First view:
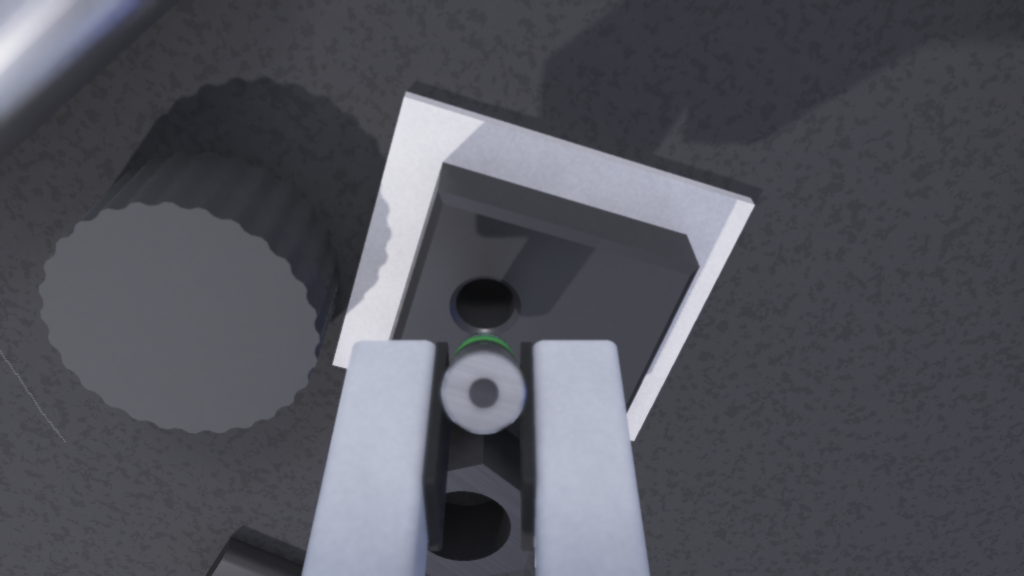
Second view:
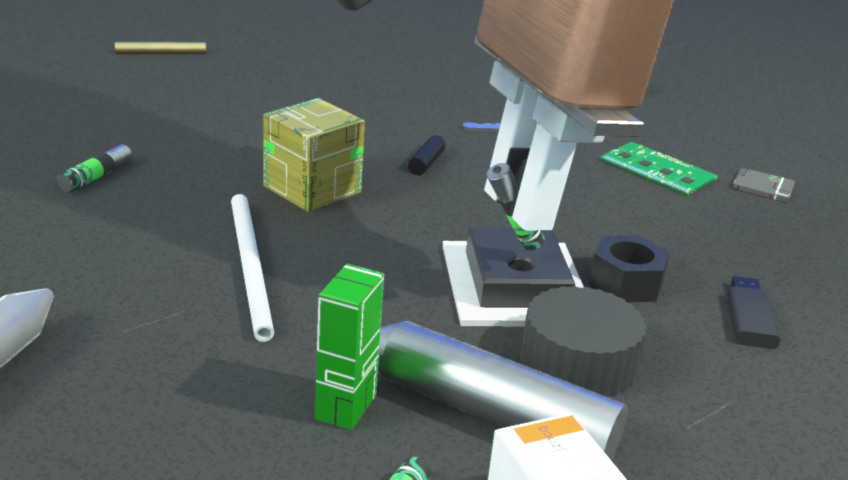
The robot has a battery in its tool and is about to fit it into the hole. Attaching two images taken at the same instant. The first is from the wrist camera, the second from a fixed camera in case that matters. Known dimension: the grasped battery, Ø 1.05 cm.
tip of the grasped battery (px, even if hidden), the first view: [484, 362]
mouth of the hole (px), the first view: [485, 307]
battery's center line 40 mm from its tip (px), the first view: [483, 388]
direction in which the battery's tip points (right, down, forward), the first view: [-0.03, 0.00, 1.00]
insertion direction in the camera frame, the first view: [-0.01, -0.50, 0.86]
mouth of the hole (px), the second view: [520, 263]
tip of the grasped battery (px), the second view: [533, 242]
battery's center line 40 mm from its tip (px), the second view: [501, 177]
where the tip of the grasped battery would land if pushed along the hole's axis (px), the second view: [530, 262]
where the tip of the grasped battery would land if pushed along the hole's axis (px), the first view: [485, 330]
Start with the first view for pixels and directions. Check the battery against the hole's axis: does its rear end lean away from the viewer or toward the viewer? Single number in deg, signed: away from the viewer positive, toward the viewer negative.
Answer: -30
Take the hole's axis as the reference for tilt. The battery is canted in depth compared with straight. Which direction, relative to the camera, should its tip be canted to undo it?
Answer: Toward the camera
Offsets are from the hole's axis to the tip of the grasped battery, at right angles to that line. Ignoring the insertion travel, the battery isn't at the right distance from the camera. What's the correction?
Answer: Bring it closer to the camera.
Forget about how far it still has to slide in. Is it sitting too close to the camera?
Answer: No
